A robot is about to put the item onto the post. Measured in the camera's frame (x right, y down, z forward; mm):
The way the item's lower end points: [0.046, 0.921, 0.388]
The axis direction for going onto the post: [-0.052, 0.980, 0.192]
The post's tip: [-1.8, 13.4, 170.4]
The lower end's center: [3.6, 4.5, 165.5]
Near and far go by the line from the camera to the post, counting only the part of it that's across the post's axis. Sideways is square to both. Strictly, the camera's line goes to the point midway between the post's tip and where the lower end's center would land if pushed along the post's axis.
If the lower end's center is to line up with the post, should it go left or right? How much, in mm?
4.9 mm left
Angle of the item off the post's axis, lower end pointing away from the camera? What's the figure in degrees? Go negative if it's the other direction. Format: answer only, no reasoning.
12
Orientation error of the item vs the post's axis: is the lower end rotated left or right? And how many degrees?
5° right
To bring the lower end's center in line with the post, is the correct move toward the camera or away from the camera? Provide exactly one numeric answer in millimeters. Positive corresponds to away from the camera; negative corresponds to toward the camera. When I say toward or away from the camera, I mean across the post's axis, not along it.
3.0
